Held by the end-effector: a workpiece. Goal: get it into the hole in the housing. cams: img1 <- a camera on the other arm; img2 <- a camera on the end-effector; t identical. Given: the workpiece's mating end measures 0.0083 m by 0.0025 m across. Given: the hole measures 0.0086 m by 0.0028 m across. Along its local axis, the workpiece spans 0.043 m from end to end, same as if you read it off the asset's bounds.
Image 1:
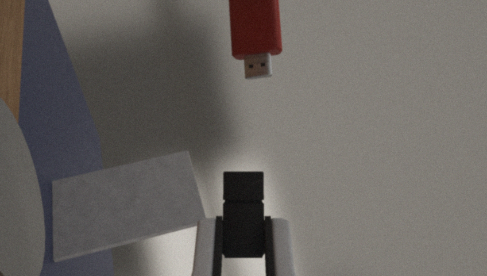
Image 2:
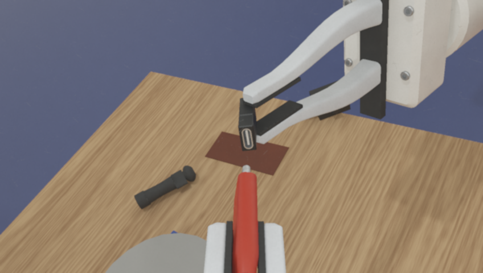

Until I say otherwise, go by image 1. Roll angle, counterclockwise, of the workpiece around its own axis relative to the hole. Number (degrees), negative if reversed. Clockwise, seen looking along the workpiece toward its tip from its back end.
-15

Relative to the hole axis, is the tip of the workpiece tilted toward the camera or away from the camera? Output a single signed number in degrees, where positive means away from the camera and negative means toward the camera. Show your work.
Tip at (258, 77)
20 mm back along its center line: (254, 13)
If it were straight, that would be at (258, 13)
The difference has a component of 0.2 px toward the camera
At about 1.37 px/mm, that's 0.2 / 1.37 = 0.1 mm
Its back end leans asin(0.1 / 20) = 0° that way
So: 0

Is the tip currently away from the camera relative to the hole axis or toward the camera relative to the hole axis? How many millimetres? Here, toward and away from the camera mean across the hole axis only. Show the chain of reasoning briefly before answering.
Image 1: tip at (258, 77), hole at (243, 172)
Image 2: tip at (245, 174), hole at (247, 138)
Let g be the gap along the axis, d the offset away from image 1's camera, and s the offset to the right in image 1
s ≈ 4.5 mm
In image 1 it looks 28.0 mm out along the axis: 1.0 g - 0.08 d = 28.0
In image 2 it looks -0.4 mm across the axis (right is positive): -0.99 d - 0.14 s = -0.4
Solving: g = 28.0 mm, d = -0.2 mm
So: Toward, 0.2 mm

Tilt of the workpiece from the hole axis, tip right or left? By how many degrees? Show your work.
Tip at (258, 77)
20 mm back along its center line: (254, 13)
If it were straight, that would be at (258, 13)
The difference has a component of 3.9 px left
At about 3.29 px/mm, that's 3.9 / 3.29 = 1.2 mm
Its back end leans asin(1.2 / 20) = 3° that way, so its tip points right
So: Right, 3 degrees

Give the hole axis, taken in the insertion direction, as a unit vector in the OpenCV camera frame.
[0.00, 0.99, -0.15]

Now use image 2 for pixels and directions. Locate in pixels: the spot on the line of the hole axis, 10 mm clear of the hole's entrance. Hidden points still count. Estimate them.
(247, 153)

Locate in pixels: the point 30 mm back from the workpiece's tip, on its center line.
(244, 246)

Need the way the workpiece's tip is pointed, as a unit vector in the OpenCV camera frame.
[0.01, -0.59, 0.81]

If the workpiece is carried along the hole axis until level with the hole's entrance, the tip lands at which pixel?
(246, 128)

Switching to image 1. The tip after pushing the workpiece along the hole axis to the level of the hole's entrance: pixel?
(259, 171)
